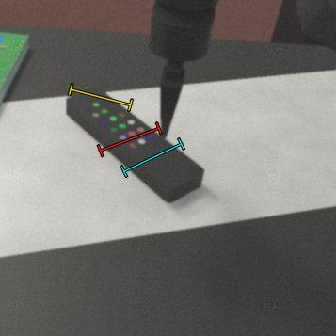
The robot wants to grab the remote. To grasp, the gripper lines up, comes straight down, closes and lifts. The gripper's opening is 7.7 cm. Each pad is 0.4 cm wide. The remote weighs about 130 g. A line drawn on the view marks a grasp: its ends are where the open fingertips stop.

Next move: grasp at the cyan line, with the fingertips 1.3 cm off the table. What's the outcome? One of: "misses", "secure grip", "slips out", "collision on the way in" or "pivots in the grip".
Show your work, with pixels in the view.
Open fingertips: (124, 171) and (181, 144)
Way in: clear.
The fingers overlap it by 0.6 cm from their tips.
Width at the pads: 4.7 cm
Once gripped, the pads press on it head-on.
Weight: about 130 g
Center of mass: (128, 138), 4.0 cm horizontally from the middle of where it's gripped
The pads can hold that.
Answer: secure grip
